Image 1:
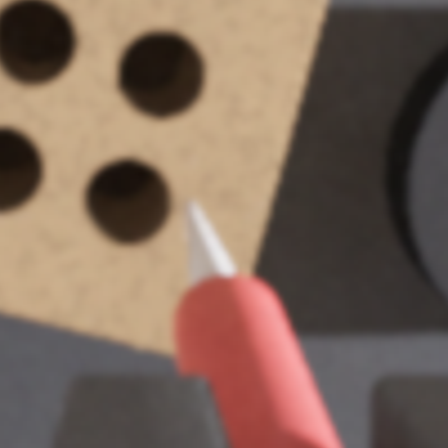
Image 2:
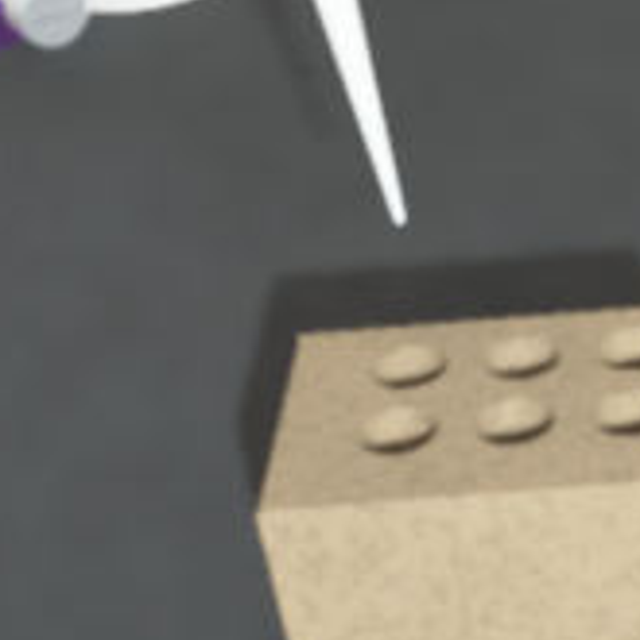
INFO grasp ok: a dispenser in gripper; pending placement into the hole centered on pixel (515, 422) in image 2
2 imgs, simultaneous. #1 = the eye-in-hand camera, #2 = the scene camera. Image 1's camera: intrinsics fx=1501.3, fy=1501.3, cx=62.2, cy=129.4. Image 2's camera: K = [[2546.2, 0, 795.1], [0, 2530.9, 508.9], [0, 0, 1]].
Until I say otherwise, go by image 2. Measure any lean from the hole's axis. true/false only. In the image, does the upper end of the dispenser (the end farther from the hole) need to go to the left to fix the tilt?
false
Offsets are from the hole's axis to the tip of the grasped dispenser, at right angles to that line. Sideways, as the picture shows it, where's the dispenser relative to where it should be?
Too far left
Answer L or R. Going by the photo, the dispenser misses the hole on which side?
L
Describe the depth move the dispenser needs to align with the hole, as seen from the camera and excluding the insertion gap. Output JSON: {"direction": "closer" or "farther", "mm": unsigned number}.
{"direction": "farther", "mm": 2}
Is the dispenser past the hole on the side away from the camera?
No
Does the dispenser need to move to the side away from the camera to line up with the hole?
Yes
